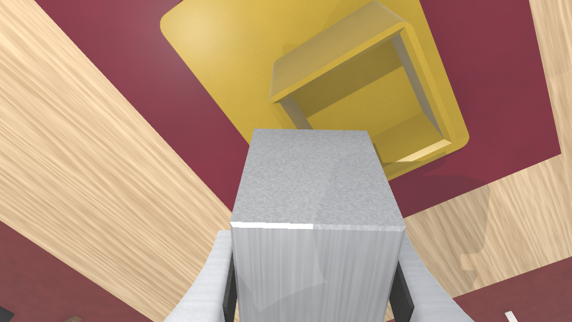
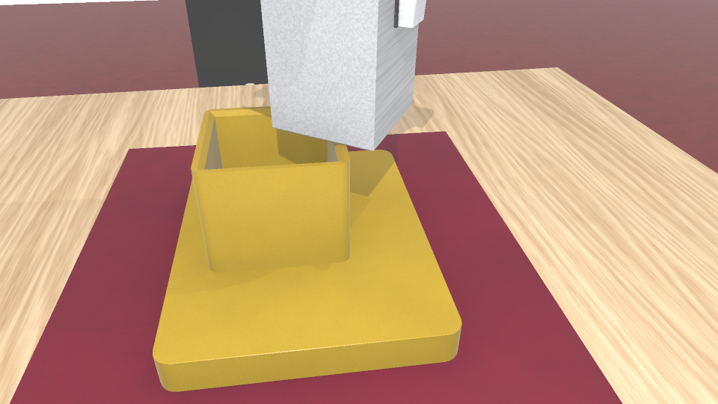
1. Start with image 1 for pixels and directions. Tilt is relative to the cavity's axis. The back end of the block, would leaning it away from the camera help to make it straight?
Yes
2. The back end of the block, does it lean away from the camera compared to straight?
No
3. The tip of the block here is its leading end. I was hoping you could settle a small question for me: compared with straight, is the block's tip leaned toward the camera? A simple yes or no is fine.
No
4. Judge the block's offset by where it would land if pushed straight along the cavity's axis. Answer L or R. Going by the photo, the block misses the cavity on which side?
L
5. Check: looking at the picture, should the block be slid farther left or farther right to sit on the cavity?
Farther right
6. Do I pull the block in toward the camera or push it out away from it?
Pull it in toward the camera, 18 mm.
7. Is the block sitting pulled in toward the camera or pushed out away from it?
Pushed out away from the camera, 18 mm.
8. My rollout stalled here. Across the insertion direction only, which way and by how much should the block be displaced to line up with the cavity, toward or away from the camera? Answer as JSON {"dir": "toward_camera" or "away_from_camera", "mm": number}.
{"dir": "toward_camera", "mm": 18}
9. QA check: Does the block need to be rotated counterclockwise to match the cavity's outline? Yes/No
Yes
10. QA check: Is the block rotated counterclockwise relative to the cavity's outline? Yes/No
No
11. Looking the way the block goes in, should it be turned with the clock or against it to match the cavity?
Against it
